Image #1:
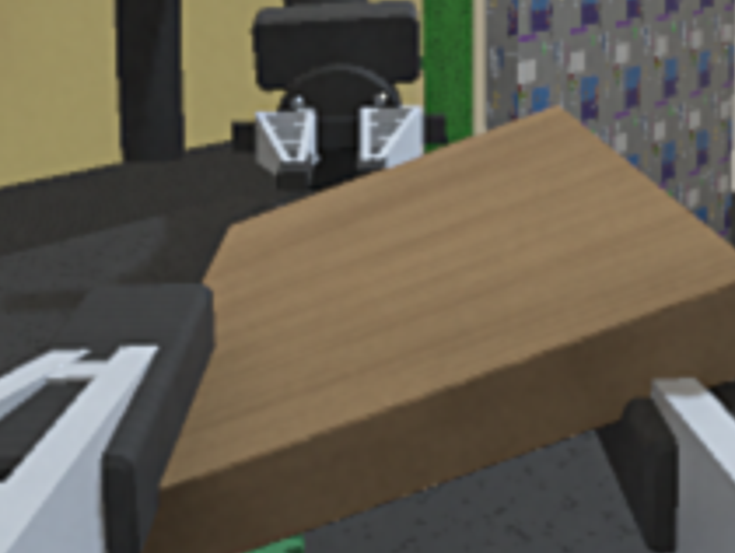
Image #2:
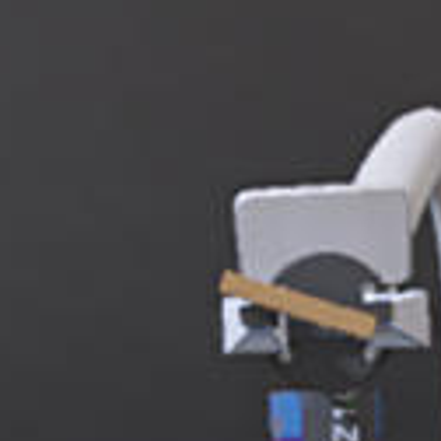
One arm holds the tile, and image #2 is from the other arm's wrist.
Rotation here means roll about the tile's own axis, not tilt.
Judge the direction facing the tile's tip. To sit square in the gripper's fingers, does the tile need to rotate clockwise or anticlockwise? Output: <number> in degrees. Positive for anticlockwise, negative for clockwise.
19.0
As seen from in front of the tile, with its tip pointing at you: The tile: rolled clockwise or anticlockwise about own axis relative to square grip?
Clockwise
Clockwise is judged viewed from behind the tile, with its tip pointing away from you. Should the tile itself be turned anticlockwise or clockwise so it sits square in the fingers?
Clockwise
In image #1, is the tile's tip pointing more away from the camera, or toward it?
Away
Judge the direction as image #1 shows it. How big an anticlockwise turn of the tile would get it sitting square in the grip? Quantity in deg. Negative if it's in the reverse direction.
-19.0
